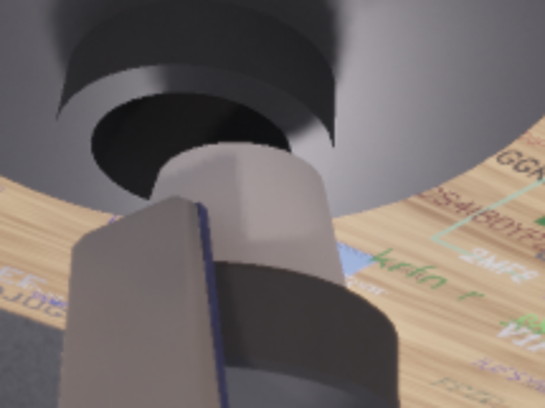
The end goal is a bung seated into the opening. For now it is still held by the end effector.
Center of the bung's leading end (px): (239, 188)
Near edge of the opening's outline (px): (194, 93)
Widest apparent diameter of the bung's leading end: 167 px
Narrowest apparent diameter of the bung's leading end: 84 px
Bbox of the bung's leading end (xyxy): [157, 142, 324, 227]
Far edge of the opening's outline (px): (185, 208)
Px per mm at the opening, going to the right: 6.3
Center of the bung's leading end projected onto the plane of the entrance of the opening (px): (243, 140)
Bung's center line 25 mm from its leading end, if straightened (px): (224, 340)
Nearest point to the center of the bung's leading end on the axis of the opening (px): (183, 202)
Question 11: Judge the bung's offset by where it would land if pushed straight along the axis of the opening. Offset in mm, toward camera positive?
6 mm
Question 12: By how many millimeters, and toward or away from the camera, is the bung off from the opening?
6 mm toward the camera.
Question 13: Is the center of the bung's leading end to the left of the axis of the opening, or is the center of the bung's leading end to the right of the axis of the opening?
Right
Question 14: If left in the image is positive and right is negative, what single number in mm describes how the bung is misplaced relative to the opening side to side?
-8 mm
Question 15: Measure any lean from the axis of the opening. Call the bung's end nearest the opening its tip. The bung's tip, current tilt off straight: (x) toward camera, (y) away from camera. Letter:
x
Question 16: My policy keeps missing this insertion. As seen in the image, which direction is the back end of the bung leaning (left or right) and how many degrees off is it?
Right, 2 degrees
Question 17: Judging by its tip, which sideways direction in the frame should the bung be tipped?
Right
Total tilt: 3°
